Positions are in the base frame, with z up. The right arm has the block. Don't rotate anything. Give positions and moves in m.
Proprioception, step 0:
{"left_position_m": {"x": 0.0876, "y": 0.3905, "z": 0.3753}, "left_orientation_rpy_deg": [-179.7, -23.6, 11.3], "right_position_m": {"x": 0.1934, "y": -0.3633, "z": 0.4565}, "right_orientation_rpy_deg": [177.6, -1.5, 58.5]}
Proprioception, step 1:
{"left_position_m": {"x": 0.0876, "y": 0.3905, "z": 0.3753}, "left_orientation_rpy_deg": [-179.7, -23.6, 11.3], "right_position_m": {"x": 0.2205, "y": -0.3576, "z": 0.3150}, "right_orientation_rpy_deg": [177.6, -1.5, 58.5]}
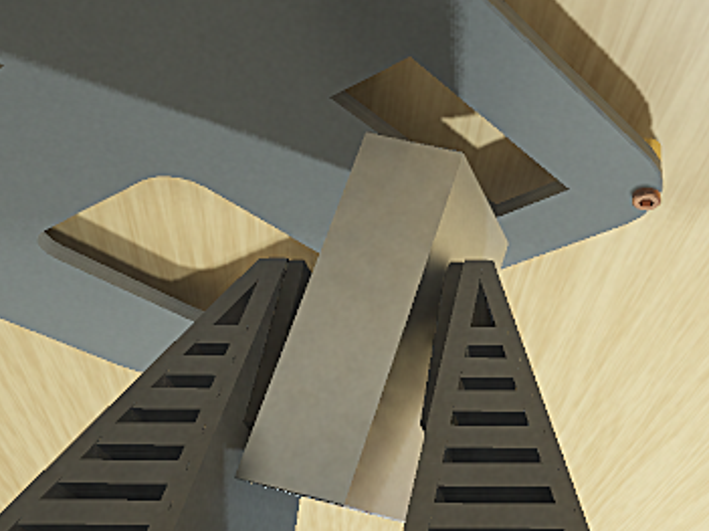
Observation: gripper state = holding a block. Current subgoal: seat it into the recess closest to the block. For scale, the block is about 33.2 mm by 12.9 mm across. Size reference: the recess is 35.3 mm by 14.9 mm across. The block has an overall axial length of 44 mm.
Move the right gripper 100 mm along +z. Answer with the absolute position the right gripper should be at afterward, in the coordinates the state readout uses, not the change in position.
{"x": 0.2205, "y": -0.3576, "z": 0.4150}
